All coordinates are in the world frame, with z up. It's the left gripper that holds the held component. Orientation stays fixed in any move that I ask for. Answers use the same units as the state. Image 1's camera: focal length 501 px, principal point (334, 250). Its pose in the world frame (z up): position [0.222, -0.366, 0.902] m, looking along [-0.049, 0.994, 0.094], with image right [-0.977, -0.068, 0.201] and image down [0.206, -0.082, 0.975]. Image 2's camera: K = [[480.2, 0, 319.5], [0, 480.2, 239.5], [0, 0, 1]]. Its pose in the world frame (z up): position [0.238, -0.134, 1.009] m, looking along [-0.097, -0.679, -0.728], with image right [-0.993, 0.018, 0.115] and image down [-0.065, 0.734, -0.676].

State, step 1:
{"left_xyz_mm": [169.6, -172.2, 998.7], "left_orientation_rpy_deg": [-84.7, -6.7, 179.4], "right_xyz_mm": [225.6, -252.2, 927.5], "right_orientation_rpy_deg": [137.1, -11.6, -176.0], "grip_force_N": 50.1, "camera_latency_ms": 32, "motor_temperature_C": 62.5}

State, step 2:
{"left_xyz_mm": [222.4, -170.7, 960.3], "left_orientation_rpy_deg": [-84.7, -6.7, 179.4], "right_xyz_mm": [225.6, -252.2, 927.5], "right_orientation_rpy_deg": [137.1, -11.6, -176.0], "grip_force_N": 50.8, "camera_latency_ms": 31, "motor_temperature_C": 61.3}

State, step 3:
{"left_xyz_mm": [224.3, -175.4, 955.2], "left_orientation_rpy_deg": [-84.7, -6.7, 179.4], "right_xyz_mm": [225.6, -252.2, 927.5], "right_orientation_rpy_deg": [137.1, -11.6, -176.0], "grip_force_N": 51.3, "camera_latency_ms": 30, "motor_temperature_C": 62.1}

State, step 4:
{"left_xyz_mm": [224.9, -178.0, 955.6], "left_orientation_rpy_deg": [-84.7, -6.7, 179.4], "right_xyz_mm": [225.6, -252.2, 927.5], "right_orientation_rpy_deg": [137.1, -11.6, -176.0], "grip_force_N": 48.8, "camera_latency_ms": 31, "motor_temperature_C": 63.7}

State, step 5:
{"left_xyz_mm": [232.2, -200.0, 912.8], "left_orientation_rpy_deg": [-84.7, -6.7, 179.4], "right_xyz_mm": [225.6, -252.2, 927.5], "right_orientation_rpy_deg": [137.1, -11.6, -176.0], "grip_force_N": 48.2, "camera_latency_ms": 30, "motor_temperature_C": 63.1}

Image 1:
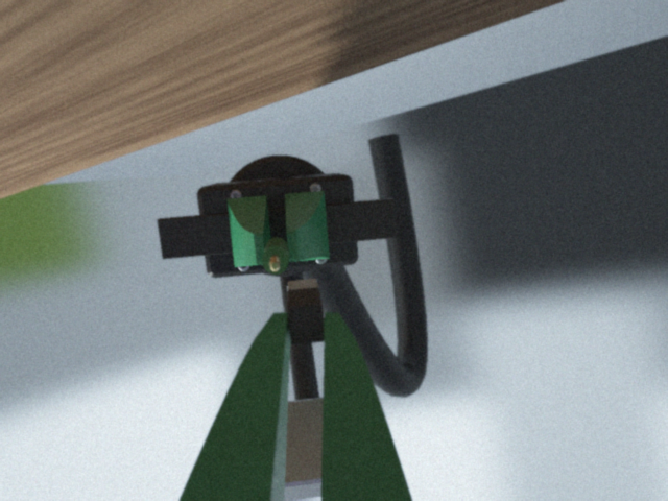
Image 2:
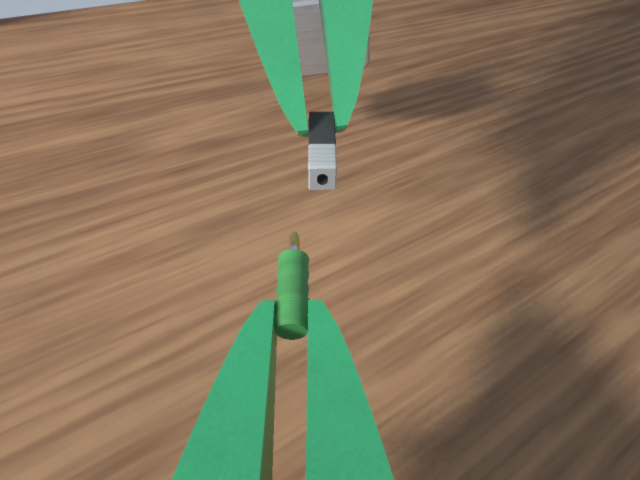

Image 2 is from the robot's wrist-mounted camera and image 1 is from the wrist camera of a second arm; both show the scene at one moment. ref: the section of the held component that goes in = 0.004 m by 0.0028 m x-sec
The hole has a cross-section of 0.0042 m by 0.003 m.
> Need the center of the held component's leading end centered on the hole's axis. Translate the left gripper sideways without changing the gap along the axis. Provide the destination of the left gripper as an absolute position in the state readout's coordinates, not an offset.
[225.4, -199.4, 919.5]

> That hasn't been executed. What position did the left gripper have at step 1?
[169.6, -172.2, 998.7]
